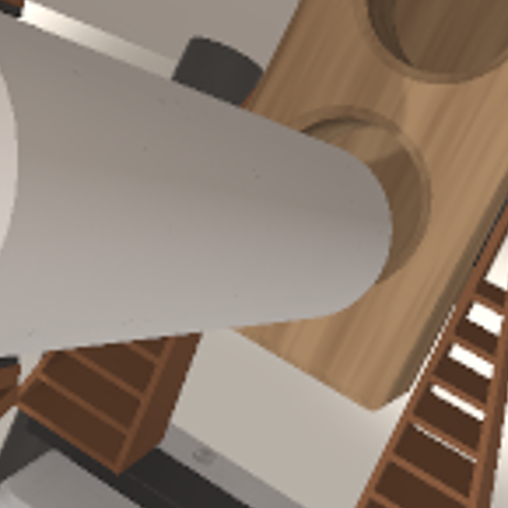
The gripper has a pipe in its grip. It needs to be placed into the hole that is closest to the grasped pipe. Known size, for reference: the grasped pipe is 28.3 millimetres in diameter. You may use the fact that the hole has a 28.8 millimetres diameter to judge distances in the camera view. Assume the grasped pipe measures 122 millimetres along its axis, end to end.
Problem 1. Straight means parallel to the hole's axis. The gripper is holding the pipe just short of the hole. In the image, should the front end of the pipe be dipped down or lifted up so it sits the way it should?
up

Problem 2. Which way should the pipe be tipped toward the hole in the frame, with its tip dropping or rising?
rising

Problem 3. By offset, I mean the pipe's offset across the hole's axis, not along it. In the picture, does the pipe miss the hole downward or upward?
It misses downward in the picture.

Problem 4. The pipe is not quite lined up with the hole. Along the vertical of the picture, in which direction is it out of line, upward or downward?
Downward
